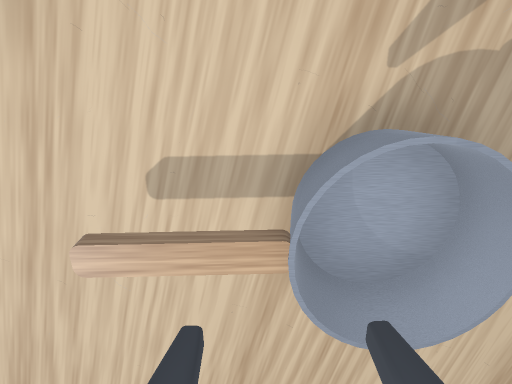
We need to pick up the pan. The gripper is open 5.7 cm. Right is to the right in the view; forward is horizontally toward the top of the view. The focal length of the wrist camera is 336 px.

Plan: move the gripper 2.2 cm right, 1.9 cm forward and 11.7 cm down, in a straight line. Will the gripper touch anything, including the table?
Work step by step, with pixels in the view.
Path of the gripper's tip: [285, 334] to [302, 173]
Height above the table: 13.3 cm to 1.6 cm
Nothing is in the way.
Answer: No.

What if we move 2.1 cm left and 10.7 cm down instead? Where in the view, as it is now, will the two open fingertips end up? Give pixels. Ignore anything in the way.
[191, 207] and [280, 205]

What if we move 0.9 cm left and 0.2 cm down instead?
[177, 332] and [338, 328]
